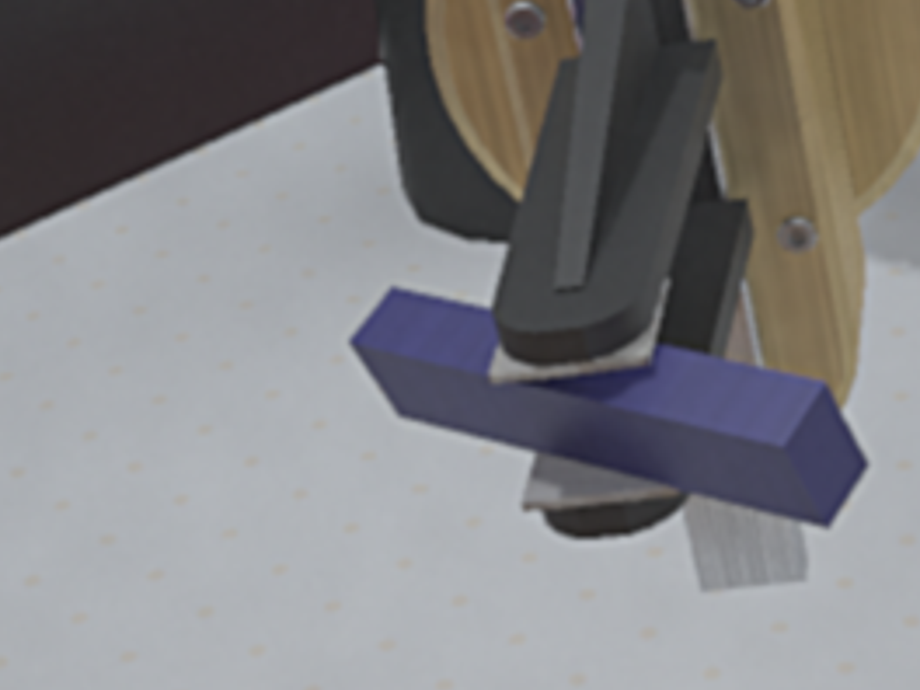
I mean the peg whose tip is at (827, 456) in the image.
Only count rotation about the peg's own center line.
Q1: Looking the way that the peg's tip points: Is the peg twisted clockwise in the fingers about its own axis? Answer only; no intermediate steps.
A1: Yes
